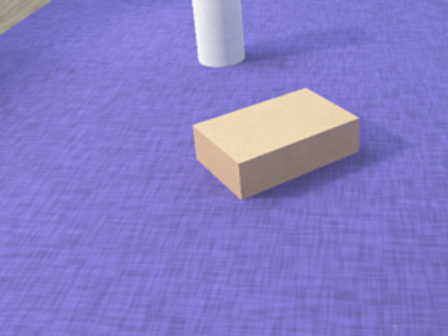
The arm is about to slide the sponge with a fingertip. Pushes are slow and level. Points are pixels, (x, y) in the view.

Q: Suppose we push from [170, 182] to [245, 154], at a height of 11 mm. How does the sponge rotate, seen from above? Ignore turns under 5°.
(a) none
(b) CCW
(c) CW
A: a
